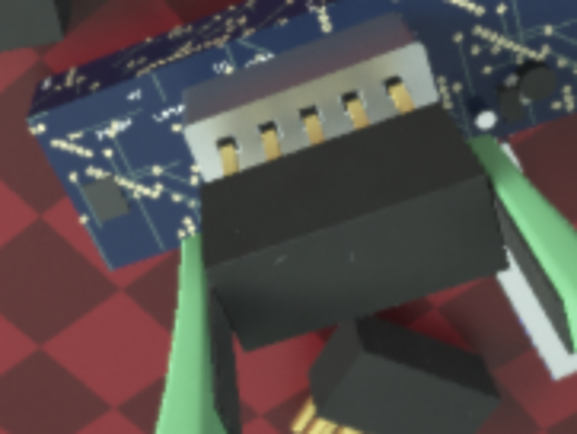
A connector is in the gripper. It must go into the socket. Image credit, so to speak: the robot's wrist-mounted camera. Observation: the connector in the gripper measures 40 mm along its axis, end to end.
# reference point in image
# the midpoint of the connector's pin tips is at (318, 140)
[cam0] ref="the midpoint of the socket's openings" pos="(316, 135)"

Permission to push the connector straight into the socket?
Yes. It's lined up and straight, so guide it straight in.
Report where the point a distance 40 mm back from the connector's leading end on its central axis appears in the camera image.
(358, 268)
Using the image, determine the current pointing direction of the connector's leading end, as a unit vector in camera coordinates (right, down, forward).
[-0.02, -0.50, 0.86]
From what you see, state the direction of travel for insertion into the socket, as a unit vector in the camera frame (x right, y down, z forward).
[-0.02, -0.50, 0.86]
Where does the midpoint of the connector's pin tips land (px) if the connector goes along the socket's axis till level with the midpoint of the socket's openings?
(316, 135)
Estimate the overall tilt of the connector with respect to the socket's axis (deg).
0°
